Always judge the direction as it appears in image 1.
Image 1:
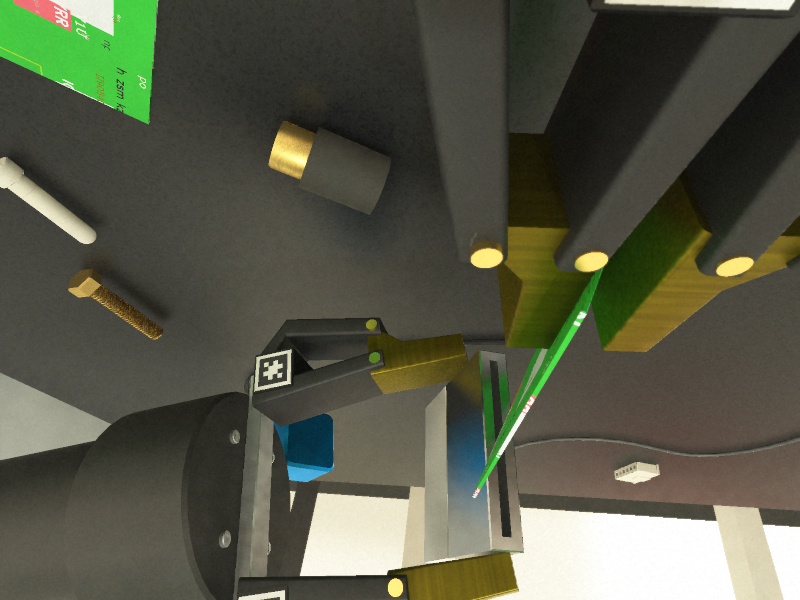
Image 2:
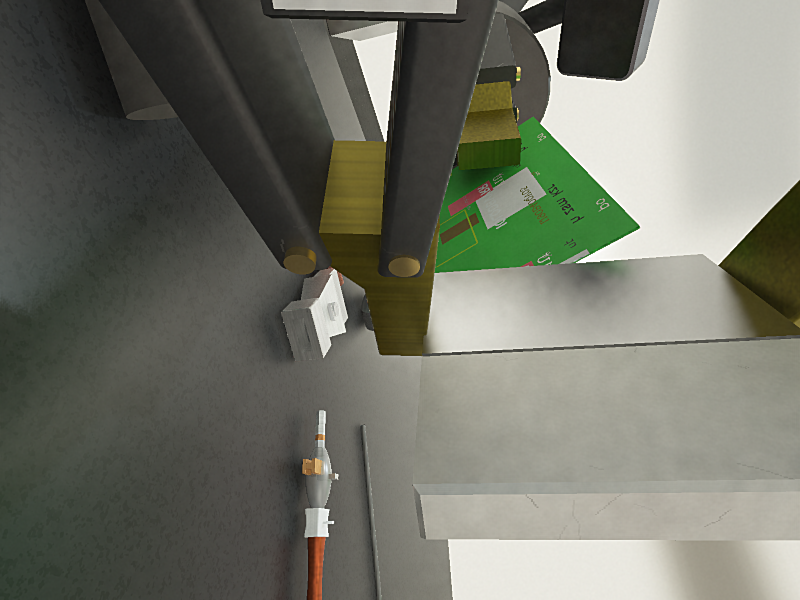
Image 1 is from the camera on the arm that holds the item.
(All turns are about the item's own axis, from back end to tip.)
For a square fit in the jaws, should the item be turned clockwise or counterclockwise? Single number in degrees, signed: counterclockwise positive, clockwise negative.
27
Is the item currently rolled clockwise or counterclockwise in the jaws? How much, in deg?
27 degrees clockwise
